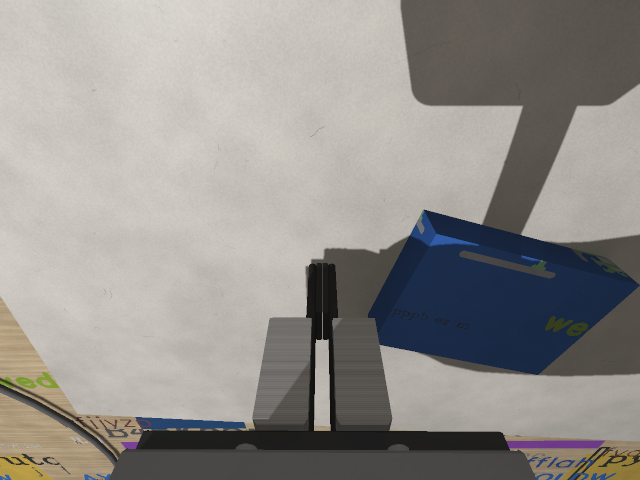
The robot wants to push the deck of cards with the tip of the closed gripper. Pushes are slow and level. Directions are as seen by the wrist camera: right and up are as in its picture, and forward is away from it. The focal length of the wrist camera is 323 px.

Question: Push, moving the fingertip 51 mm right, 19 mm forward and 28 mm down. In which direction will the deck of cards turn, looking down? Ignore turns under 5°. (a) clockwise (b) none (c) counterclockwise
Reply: c

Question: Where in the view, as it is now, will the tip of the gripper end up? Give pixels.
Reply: (426, 330)

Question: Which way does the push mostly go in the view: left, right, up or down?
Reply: right

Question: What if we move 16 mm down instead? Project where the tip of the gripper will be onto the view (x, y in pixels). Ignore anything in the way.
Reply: (322, 314)

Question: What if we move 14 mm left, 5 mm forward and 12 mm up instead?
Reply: (291, 247)

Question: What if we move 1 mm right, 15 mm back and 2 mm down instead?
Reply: (326, 286)
